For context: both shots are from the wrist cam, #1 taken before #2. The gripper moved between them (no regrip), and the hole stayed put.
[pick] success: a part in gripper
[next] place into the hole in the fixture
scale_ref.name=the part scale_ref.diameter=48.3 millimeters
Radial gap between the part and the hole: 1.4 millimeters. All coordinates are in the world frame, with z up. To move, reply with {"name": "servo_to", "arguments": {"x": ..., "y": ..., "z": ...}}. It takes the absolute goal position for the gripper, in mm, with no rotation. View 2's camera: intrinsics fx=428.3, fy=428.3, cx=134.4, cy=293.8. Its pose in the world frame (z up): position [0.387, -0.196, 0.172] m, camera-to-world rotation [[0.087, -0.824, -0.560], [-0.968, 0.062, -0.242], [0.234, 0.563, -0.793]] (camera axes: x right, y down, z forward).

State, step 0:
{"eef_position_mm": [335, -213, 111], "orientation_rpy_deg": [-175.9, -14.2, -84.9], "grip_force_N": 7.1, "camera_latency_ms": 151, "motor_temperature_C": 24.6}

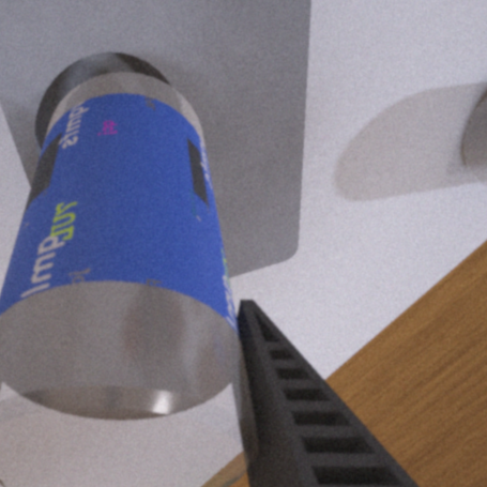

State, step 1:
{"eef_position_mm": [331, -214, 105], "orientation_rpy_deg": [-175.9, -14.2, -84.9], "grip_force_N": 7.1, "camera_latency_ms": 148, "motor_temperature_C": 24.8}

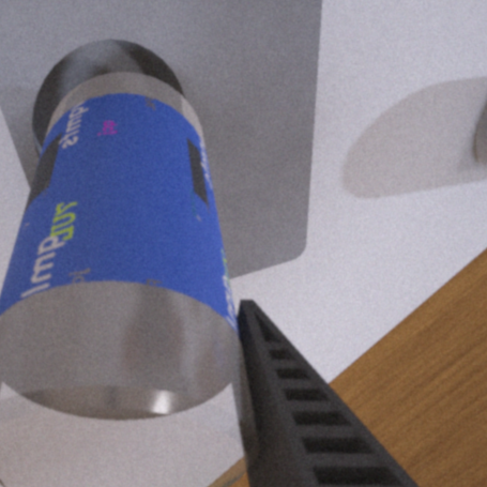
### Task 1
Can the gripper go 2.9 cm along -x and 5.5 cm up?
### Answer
{"name": "servo_to", "arguments": {"x": 302, "y": -214, "z": 160}}
